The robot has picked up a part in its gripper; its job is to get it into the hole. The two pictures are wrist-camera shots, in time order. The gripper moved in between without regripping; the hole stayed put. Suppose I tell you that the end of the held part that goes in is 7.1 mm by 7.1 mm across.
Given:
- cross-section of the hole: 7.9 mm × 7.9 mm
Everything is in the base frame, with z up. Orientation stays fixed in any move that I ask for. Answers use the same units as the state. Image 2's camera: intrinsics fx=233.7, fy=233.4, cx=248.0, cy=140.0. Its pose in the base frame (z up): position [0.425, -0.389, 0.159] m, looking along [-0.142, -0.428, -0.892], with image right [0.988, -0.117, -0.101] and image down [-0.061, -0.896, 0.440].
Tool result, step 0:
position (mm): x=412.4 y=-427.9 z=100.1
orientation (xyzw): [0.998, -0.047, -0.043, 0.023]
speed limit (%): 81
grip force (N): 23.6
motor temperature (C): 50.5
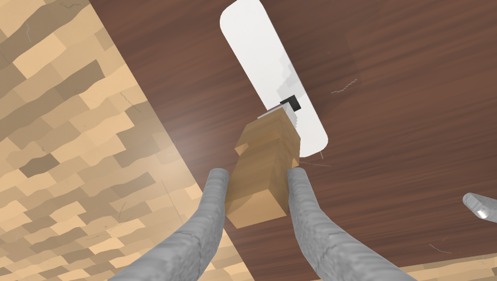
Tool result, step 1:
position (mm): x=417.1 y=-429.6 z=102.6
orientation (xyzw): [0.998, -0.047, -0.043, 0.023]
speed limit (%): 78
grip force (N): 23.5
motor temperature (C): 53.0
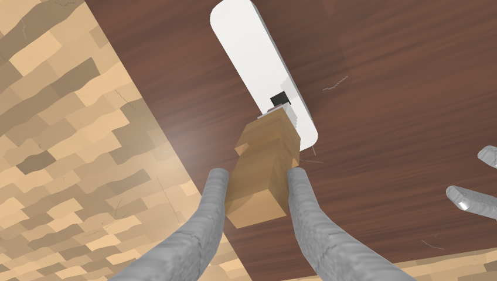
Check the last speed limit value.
78%
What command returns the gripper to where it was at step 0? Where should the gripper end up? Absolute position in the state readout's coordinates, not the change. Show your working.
Now at x=417.1 y=-429.6 z=102.6
Move by x=-4.7 y=1.7 z=-2.5
x: 417.1 - 4.7 = 412.4
y: -429.6 + 1.7 = -427.9
z: 102.6 - 2.5 = 100.1
Answer: x=412.4 y=-427.9 z=100.1
